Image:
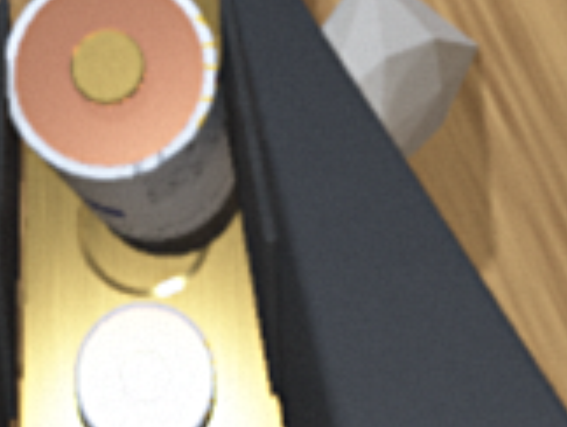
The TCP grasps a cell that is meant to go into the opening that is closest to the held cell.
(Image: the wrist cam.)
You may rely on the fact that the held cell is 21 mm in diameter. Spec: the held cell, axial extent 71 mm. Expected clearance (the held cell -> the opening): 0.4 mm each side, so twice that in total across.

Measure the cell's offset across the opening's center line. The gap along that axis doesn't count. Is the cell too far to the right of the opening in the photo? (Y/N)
Y
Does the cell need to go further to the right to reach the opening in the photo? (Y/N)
N
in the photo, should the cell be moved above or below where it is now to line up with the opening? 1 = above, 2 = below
1
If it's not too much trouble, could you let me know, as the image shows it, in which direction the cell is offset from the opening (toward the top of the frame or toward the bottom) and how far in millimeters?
Toward the bottom of the frame, 4.2 mm
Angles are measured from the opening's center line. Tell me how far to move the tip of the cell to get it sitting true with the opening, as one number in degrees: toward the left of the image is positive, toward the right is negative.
5°
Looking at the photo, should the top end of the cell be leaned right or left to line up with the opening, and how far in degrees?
Right, 5°
